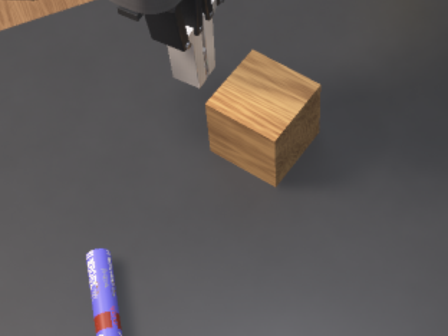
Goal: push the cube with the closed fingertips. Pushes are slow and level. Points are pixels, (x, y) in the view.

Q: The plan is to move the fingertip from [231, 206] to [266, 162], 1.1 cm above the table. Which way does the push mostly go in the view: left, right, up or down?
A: up

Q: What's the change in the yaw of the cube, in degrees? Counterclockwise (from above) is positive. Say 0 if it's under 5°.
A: 15
